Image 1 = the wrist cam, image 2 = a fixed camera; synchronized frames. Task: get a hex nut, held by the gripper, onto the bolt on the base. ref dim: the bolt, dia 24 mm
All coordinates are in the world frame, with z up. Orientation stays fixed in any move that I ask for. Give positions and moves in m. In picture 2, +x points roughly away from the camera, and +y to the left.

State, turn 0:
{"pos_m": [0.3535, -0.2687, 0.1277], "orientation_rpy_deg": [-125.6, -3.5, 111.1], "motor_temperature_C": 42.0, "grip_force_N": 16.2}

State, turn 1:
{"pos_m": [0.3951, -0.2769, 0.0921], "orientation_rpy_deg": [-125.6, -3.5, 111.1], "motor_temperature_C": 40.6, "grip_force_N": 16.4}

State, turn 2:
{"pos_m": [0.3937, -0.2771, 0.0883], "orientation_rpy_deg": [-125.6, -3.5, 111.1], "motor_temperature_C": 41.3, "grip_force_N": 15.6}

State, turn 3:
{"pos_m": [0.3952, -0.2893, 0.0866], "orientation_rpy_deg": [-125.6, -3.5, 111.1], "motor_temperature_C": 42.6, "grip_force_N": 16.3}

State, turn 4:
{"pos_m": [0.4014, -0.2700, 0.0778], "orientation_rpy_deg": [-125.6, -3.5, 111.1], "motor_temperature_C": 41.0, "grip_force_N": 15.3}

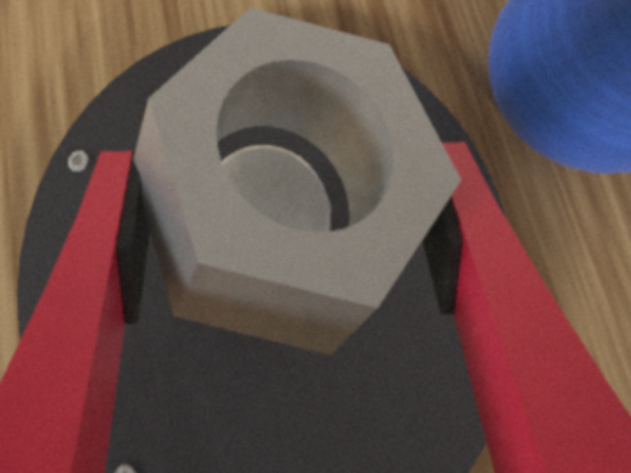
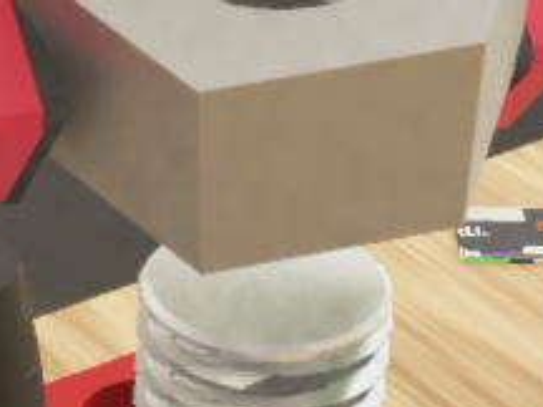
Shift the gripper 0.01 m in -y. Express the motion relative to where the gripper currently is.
[0.0000, -0.0100, 0.0000]

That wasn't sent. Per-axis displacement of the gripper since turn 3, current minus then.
[0.0062, 0.0193, -0.0088]

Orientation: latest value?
[-125.6, -3.5, 111.1]

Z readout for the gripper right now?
0.0778
